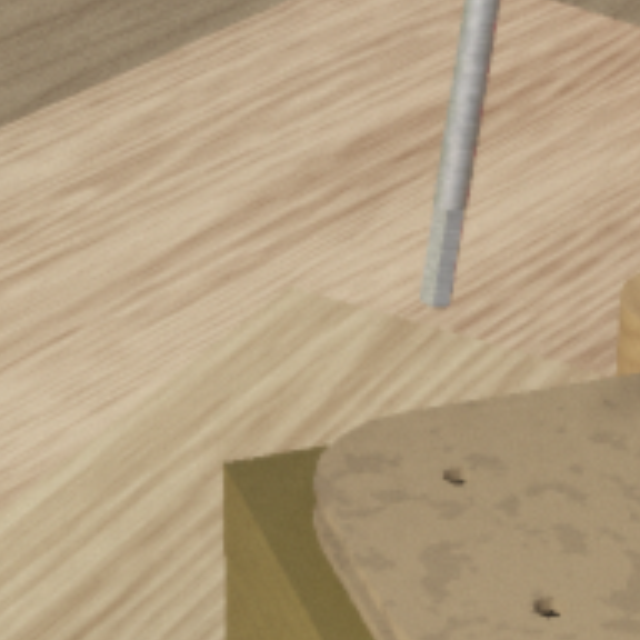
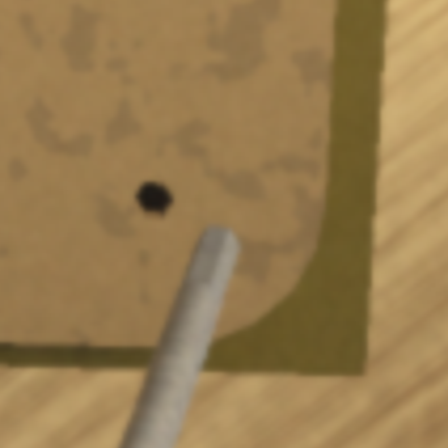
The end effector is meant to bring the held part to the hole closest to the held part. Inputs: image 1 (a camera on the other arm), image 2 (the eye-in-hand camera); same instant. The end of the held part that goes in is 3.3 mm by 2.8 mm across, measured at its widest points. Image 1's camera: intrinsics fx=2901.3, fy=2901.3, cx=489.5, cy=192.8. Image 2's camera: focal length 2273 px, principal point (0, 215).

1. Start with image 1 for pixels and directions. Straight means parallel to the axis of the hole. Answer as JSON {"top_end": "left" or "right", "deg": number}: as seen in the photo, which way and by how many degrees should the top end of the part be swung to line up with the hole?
{"top_end": "left", "deg": 7}
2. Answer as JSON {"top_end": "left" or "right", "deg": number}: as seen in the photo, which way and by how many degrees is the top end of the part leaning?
{"top_end": "right", "deg": 7}
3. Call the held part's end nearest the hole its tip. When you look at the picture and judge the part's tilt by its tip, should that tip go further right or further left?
The tip should go further right.
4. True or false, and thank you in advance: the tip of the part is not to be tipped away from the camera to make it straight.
False
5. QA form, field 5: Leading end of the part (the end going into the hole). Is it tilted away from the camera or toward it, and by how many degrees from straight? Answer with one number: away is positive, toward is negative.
-7°
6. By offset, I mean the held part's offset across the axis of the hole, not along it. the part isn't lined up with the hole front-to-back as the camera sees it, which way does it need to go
back, away from the camera
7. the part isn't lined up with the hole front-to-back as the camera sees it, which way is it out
forward, toward the camera
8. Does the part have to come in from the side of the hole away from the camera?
No
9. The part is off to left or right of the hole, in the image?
Left
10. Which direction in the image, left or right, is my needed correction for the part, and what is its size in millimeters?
Right, 2.9 mm
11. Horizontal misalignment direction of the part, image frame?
left
